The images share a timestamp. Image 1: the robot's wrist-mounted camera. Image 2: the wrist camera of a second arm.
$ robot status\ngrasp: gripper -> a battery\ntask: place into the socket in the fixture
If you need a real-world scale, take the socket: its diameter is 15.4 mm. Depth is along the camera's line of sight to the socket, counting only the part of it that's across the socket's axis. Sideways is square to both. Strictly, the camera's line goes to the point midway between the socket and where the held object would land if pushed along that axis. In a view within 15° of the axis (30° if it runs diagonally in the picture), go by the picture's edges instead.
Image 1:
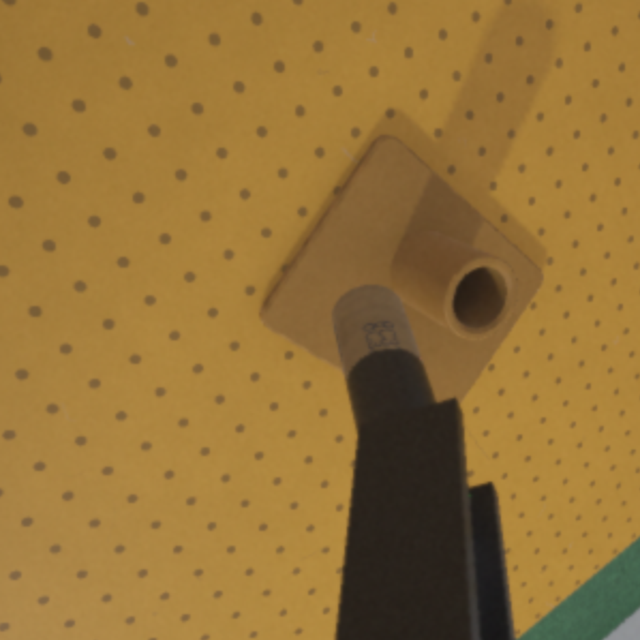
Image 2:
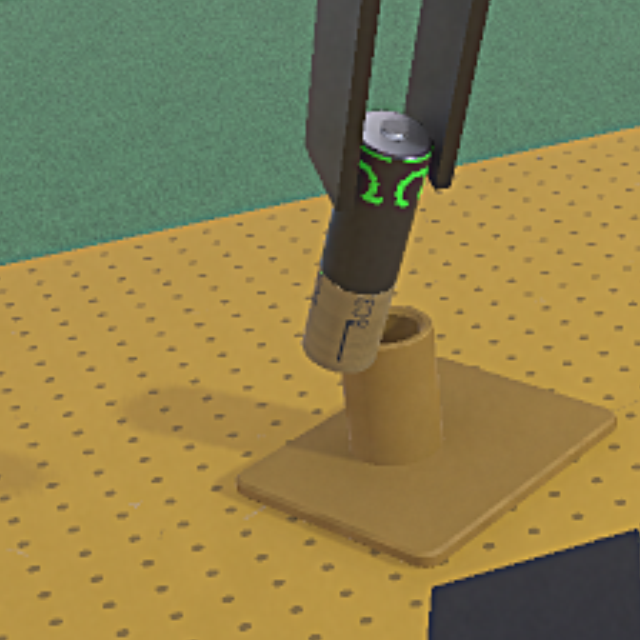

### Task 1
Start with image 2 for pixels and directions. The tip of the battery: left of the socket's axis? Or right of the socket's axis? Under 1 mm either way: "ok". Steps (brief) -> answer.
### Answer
Leading end at (339, 349), socket at (384, 326)
Gap along the axis ≈ 13.1 mm
Pushed straight in, it lands at (346, 408)
Its miss has a component of 46.9 px left
Scale that way ≈ 4.91 px/mm
Offset = 46.9 / 4.91 = 9.6 mm
=> Left

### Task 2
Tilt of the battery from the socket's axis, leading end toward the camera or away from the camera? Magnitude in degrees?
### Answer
Away, 16°

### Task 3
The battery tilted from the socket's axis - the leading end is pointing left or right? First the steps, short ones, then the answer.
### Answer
Leading end at (339, 349)
50 mm back along its center line: (393, 133)
If it were straight, that would be at (306, 93)
The difference has a component of 81.2 px right
At about 5.86 px/mm, that's 81.2 / 5.86 = 13.9 mm
Its tail end leans asin(13.9 / 50) = 16° that way, so its leading end points left
=> Left

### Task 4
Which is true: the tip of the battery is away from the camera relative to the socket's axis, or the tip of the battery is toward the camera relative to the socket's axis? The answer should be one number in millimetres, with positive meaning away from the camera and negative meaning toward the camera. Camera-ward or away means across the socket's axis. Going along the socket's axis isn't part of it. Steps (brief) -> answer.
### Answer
Image 2: leading end at (339, 349), socket at (384, 326)
Image 1: leading end at (367, 313), socket at (482, 299)
Let g be the gap along the axis, d the offset away from image 2's camera, and s the offset to the right in image 2
s ≈ -9.6 mm
In image 2 it looks -3.5 mm out along the axis: 0.9 g + 0.43 d + 0.01 s = -3.5
In image 1 it looks 12.8 mm across the axis (down is positive): -0.59 d + 0.81 s = 12.8
Solving: g = 12.9 mm, d = -34.9 mm
=> -34.9
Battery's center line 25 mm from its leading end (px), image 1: (392, 399)
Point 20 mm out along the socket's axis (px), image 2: (374, 240)
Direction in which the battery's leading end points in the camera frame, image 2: [-0.29, 0.70, 0.65]
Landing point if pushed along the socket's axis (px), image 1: (342, 295)

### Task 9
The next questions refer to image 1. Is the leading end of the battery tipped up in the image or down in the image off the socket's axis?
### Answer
Up

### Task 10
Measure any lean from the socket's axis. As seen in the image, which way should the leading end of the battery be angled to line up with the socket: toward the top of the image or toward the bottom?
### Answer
bottom
